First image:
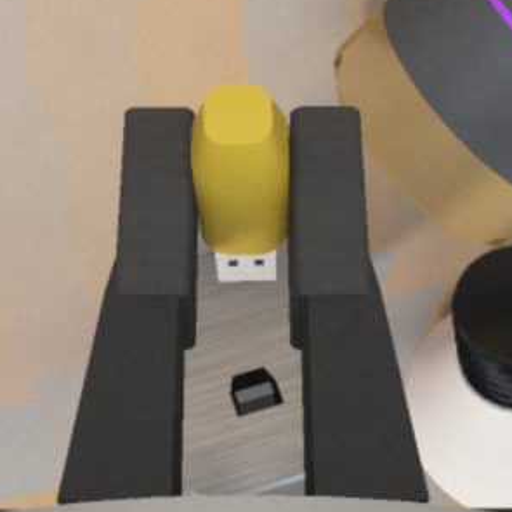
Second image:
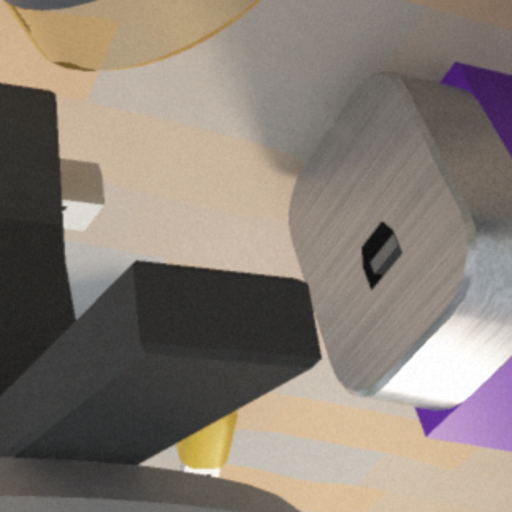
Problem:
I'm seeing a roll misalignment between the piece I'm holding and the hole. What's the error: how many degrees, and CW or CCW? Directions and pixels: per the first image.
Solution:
17° CW

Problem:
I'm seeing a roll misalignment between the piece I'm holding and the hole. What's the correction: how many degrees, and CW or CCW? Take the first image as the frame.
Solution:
17° CCW

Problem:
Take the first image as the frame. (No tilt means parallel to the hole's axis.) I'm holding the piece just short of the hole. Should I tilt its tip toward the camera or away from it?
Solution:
Toward the camera.

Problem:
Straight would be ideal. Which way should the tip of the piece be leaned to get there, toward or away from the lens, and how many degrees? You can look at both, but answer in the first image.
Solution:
Toward the lens, 4°

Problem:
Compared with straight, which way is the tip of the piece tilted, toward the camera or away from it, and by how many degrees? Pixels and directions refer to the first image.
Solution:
Away from the camera, 4°
